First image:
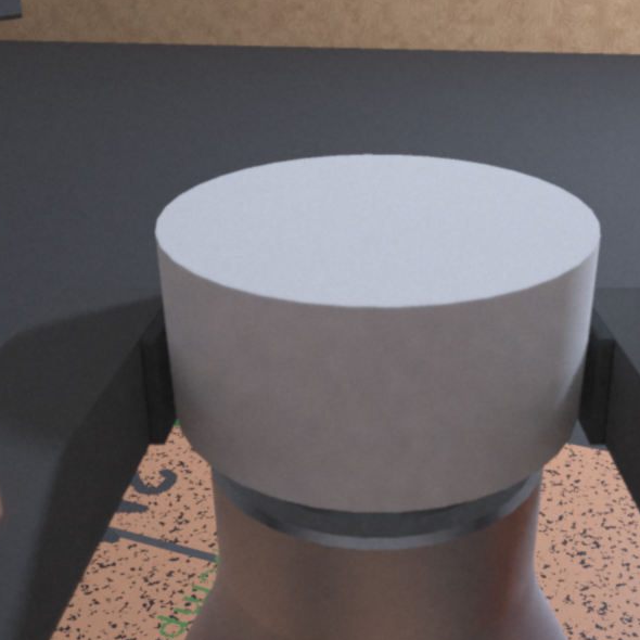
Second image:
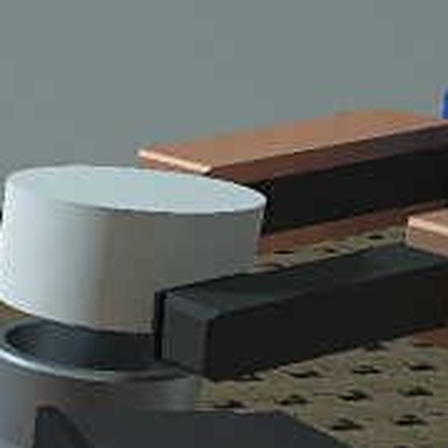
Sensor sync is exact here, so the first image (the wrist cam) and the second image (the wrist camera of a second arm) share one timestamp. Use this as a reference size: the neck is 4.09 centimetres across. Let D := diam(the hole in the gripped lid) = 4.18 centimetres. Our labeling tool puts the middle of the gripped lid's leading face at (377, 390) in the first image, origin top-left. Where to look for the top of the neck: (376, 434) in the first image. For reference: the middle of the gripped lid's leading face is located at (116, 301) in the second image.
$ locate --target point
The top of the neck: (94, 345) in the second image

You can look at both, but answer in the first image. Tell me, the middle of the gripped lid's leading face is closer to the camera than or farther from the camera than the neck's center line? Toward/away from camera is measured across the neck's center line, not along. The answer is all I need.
closer
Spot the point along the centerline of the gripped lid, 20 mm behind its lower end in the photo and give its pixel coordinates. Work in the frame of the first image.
(377, 226)
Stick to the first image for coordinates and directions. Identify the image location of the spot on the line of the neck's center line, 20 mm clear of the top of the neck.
(377, 285)
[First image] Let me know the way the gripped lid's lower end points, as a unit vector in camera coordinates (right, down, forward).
[0.00, 0.89, 0.46]
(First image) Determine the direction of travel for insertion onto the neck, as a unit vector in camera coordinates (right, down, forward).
[0.00, 0.89, 0.46]
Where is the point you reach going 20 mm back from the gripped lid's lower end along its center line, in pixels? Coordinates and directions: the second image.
(132, 194)
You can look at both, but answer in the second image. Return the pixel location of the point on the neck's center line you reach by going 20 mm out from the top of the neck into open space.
(110, 240)
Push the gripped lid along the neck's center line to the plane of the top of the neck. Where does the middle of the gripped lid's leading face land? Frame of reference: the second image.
(109, 343)
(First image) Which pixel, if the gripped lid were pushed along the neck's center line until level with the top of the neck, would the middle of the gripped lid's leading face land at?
(377, 451)
